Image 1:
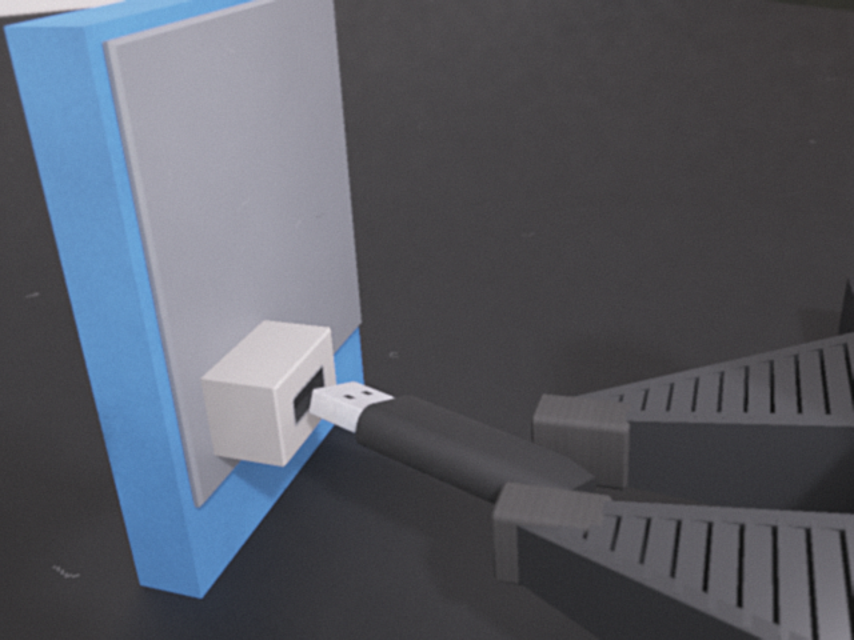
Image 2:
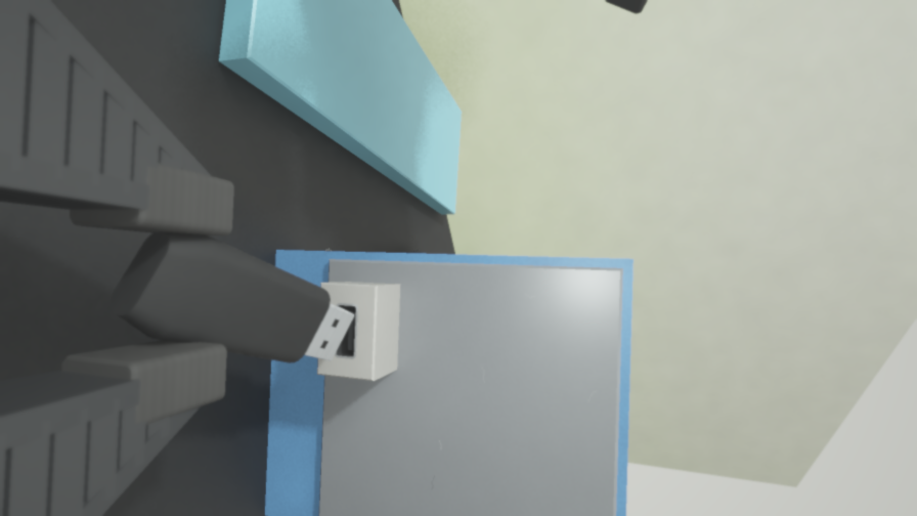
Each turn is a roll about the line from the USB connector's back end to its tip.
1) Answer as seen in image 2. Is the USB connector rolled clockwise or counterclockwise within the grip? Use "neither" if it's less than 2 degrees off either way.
clockwise
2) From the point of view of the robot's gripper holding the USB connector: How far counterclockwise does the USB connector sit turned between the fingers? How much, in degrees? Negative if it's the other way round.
-19
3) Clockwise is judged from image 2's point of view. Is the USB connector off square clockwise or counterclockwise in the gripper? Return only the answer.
clockwise
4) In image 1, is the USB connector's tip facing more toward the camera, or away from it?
away
